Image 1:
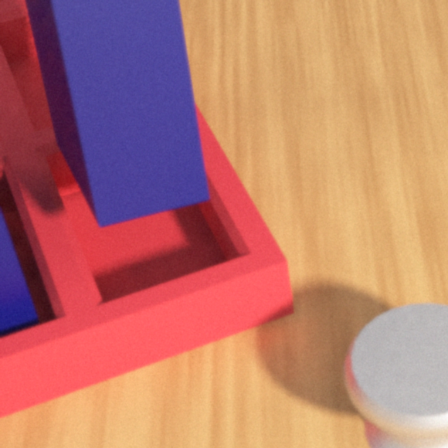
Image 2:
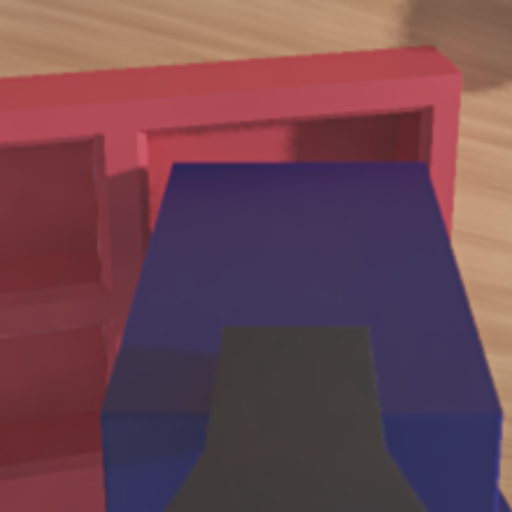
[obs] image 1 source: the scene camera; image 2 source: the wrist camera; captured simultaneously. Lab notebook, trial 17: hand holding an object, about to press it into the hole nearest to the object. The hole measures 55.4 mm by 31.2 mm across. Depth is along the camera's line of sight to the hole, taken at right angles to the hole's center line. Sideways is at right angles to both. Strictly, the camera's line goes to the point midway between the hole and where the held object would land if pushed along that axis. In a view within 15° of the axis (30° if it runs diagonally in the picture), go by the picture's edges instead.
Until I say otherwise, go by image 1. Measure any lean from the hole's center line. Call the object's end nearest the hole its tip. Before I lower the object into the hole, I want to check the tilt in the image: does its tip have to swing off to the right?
Yes
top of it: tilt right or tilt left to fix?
left
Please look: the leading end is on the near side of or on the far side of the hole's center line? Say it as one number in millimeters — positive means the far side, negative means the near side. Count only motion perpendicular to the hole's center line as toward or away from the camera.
-0.1
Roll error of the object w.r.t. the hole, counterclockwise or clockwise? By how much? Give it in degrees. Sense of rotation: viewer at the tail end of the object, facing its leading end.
0°
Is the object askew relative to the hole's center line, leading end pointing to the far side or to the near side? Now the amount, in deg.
Near side, 14°
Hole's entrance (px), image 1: (136, 197)
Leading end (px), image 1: (129, 171)
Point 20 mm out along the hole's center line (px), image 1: (119, 129)
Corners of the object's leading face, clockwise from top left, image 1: (59, 145), (152, 123), (206, 200), (101, 227)
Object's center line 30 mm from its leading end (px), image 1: (105, 46)
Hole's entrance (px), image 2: (289, 197)
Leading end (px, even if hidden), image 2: (299, 218)
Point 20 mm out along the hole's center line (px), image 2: (314, 248)
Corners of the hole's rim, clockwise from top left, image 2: (147, 139), (424, 114), (417, 250), (153, 281)
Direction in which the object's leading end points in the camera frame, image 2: [0.00, -0.27, 0.96]
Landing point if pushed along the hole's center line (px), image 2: (289, 198)
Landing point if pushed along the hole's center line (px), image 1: (135, 198)
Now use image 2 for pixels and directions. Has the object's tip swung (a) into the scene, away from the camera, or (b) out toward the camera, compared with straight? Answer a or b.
a
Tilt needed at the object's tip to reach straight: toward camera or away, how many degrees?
Toward, 9°
